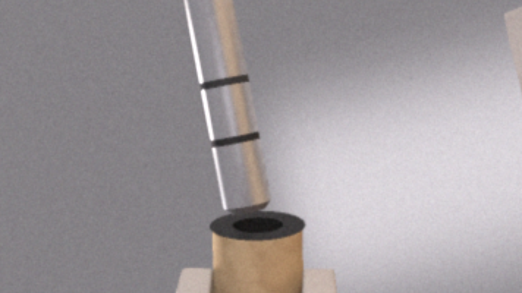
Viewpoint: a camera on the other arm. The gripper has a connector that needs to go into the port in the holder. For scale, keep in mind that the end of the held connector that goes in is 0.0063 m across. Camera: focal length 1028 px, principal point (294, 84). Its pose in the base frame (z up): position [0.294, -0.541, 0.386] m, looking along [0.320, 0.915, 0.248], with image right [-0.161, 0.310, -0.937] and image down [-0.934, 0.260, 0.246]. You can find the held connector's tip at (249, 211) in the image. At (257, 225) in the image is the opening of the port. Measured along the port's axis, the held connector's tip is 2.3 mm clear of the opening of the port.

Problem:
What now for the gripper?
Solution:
Swing the connector's back end 10° right and 11° towards the camera, pivoting on its tip. Move the connector 1.1 mm right and 1.1 mm away from the camera. Then guide it straight in.
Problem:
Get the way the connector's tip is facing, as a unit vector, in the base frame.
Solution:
[-0.95, 0.31, 0.07]
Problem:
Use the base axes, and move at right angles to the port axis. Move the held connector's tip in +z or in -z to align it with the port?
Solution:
-z
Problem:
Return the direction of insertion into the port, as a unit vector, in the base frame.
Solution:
[-0.86, 0.42, 0.28]
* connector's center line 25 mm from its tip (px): (213, 22)
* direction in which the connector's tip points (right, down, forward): [0.19, 0.98, -0.01]
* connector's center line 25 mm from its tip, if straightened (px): (245, 19)
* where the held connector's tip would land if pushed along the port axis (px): (249, 227)
